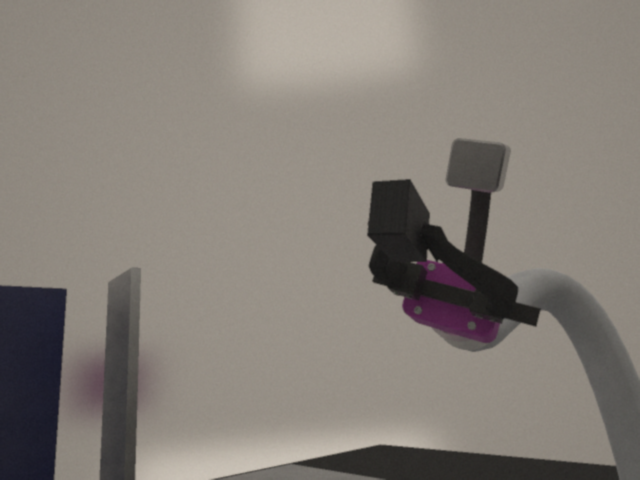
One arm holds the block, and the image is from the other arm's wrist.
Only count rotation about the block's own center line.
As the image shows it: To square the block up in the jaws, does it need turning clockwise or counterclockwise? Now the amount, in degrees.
clockwise, 13°
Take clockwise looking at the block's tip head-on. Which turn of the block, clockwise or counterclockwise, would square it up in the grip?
clockwise
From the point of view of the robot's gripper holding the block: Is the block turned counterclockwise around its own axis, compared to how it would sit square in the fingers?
no
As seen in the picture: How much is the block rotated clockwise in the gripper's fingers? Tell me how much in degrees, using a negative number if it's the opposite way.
-13
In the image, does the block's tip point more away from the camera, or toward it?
toward
